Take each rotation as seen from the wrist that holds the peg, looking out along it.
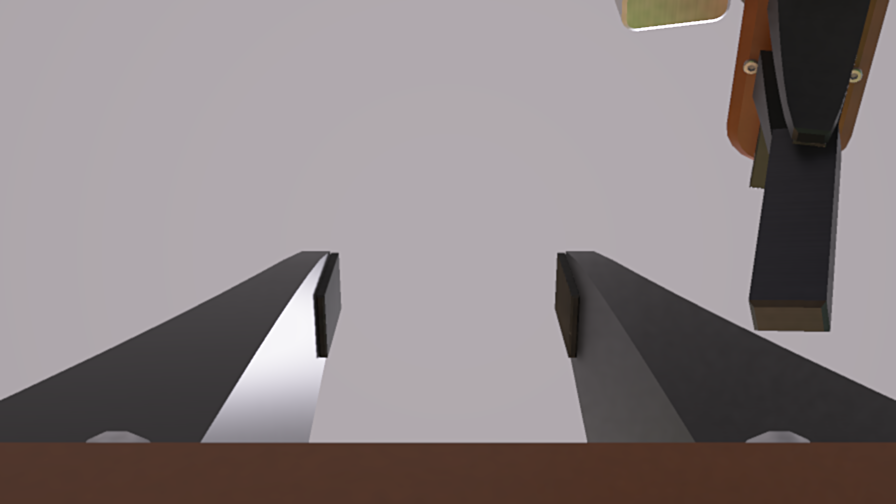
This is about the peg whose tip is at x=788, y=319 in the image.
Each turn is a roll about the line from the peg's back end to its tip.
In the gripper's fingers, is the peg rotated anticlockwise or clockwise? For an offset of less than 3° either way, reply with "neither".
clockwise
